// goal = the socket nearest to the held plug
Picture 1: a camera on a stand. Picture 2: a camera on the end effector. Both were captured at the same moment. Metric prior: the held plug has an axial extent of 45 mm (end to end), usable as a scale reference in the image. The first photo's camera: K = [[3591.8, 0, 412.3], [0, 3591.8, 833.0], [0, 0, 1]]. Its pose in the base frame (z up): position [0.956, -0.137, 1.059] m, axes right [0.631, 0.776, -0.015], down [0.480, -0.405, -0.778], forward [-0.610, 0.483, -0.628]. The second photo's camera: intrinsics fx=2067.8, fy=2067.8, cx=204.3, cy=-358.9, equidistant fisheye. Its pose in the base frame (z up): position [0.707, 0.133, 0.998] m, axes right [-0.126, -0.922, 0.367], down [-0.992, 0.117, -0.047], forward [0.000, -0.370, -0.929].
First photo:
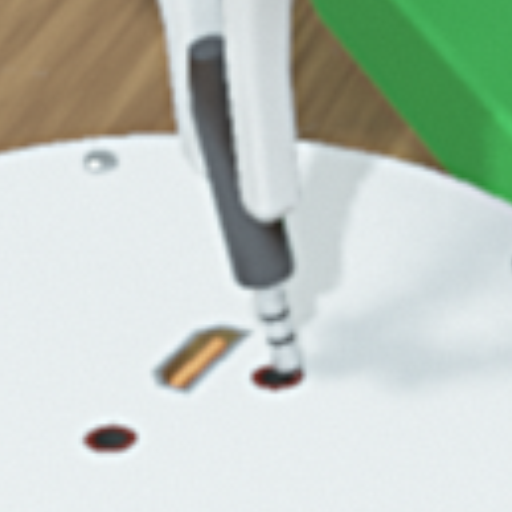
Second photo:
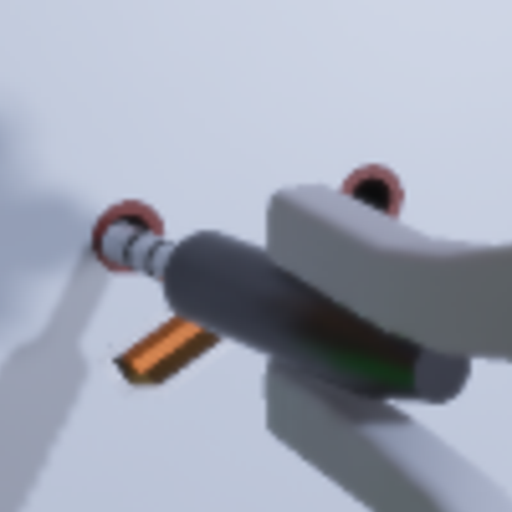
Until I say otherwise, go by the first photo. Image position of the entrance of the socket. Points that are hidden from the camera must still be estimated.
x=277, y=377
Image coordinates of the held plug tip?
x=287, y=365
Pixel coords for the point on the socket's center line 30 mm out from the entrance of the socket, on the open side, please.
x=266, y=152
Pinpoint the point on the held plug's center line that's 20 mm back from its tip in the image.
x=253, y=228
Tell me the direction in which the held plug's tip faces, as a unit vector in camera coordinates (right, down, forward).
[0.17, 0.70, 0.69]
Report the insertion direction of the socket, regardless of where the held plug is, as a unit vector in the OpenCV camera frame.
[0.02, 0.78, 0.63]
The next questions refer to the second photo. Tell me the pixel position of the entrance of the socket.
x=128, y=237
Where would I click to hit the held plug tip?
x=116, y=241
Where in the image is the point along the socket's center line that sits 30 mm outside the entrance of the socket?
x=265, y=325
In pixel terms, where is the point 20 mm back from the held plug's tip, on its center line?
x=244, y=292
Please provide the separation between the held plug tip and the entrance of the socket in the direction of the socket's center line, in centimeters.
0.1
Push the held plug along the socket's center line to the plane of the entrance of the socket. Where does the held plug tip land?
x=112, y=238
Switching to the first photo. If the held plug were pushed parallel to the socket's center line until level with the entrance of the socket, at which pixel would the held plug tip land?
x=287, y=373
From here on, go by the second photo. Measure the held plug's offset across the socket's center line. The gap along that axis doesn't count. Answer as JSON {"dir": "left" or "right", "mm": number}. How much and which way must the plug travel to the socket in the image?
{"dir": "right", "mm": 1}
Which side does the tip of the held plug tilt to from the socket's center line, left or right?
left
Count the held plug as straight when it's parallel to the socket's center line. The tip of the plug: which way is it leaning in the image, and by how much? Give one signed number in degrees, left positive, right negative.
11°
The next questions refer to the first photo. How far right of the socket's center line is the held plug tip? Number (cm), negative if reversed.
+0.1
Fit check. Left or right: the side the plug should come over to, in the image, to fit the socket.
Left
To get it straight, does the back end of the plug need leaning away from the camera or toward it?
Away from the camera
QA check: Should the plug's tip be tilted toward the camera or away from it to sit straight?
The tip should be tilted 5° toward the camera.
